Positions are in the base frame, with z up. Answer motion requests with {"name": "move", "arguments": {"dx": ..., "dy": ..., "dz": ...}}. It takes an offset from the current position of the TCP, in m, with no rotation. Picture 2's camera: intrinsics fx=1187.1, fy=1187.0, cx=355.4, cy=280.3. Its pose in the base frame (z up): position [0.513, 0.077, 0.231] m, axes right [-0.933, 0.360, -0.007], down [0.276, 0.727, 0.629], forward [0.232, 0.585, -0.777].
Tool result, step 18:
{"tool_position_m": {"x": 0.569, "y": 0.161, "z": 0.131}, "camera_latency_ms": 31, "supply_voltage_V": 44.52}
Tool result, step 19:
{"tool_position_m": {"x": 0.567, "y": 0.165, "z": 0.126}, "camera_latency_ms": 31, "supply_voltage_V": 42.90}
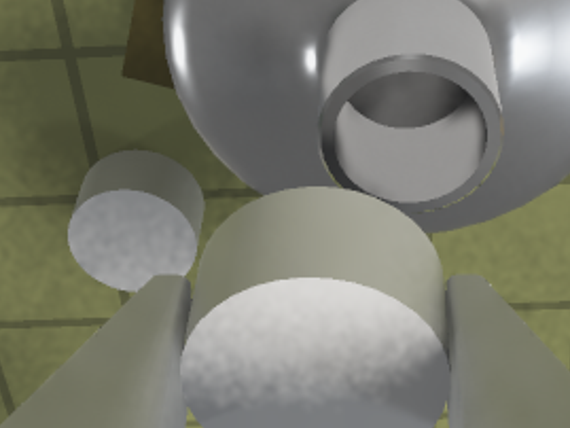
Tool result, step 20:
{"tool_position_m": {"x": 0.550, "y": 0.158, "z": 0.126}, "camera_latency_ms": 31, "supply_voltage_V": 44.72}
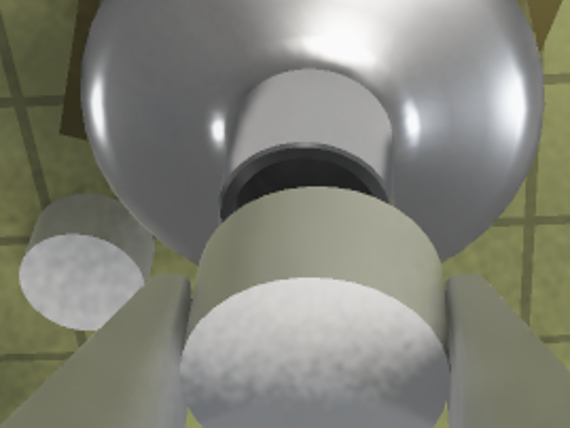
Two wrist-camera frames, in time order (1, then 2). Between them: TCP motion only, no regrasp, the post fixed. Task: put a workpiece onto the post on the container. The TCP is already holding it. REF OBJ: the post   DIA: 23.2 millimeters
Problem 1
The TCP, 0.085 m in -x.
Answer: {"name": "move", "arguments": {"dx": -0.085, "dy": 0.000, "dz": 0.000}}
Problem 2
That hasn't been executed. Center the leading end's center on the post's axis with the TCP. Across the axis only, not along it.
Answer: {"name": "move", "arguments": {"dx": 0.003, "dy": 0.001, "dz": 0.000}}
